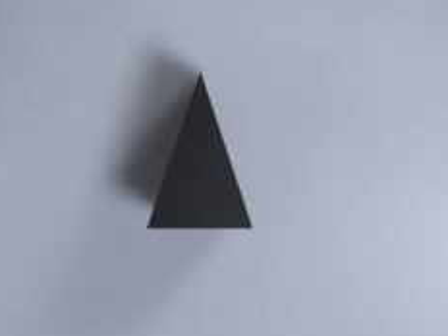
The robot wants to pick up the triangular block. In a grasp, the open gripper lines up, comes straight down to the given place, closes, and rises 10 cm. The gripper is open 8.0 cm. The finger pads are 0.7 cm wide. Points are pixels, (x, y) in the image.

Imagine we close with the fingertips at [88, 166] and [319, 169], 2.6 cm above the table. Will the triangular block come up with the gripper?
Yes.
